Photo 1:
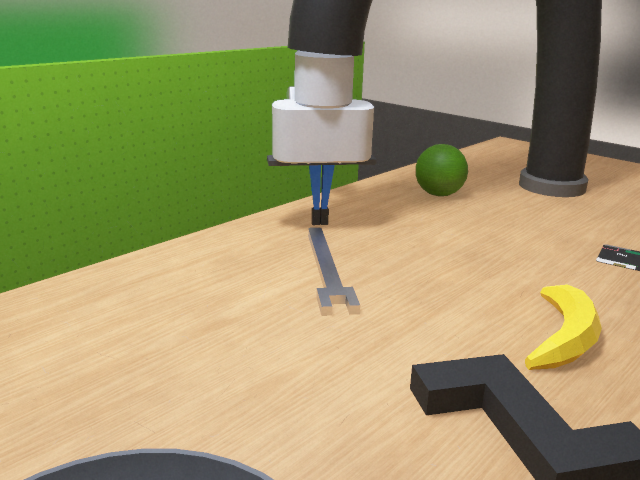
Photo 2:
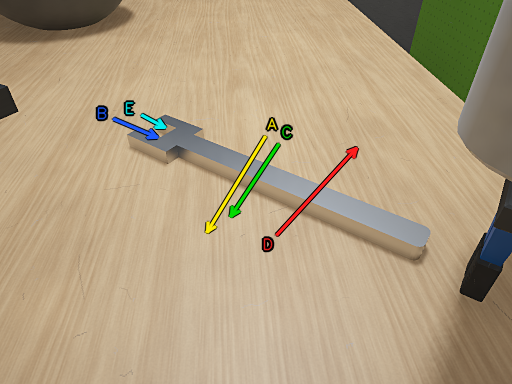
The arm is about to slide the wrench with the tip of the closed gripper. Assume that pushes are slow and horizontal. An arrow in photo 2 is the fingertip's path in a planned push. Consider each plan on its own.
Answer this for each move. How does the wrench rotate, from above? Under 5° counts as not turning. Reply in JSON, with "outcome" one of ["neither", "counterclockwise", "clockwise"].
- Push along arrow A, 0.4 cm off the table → {"outcome": "counterclockwise"}
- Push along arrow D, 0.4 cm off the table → {"outcome": "counterclockwise"}
